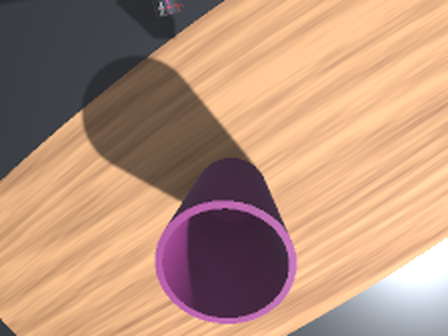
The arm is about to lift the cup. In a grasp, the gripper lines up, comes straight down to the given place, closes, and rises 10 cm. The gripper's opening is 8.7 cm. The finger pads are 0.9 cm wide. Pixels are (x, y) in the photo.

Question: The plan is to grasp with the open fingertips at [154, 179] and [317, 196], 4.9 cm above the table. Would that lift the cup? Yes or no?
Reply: No
